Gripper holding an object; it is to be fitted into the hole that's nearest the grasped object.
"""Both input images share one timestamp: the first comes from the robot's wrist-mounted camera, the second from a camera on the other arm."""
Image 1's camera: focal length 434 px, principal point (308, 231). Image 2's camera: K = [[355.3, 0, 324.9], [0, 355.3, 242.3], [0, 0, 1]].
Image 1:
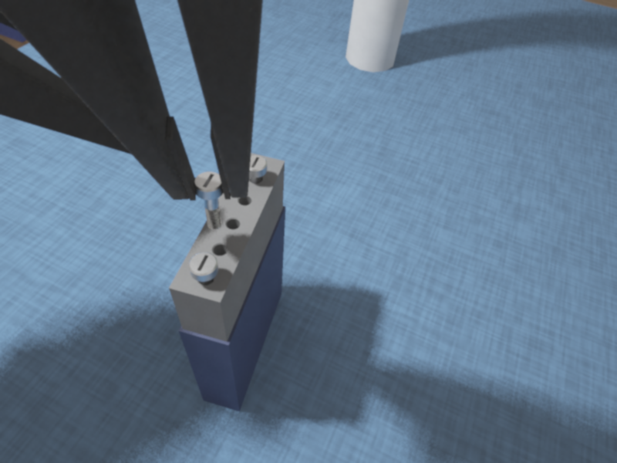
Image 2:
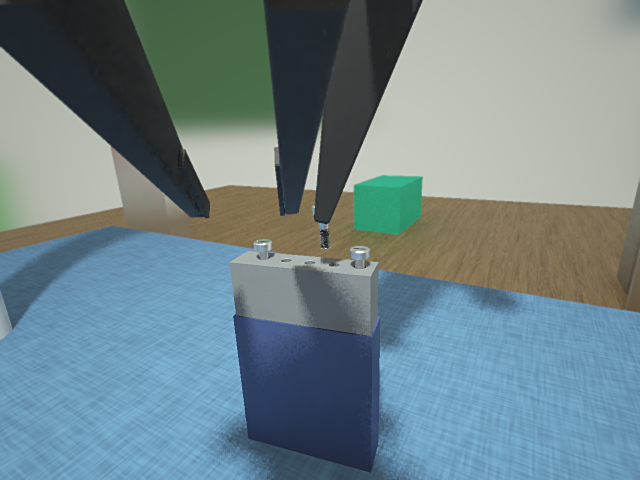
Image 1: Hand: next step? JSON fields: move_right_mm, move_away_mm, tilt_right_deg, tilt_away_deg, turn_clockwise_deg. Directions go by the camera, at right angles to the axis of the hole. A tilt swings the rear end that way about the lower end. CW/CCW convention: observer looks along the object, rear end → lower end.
{"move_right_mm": 0.9, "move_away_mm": -5.0, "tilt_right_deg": 0, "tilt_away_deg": -2, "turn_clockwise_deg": 0}

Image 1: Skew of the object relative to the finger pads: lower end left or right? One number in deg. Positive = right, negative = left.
-1.8

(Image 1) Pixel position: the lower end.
(214, 224)

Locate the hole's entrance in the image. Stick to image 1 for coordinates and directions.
(220, 249)

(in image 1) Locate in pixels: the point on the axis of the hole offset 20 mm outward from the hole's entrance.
(216, 220)

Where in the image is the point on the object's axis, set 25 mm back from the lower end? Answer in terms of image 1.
(208, 181)

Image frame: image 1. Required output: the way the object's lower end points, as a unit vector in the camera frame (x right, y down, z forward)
[-0.07, 0.66, 0.75]

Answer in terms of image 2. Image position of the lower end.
(325, 247)

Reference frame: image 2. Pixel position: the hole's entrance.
(334, 264)

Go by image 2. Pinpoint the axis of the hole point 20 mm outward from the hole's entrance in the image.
(333, 232)

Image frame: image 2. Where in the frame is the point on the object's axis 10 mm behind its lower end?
(324, 231)

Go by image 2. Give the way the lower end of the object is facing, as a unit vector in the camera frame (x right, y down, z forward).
[0.07, 0.95, 0.30]

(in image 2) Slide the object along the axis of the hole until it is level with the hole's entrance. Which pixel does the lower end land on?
(326, 265)

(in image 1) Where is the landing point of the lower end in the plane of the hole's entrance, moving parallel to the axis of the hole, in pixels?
(216, 240)
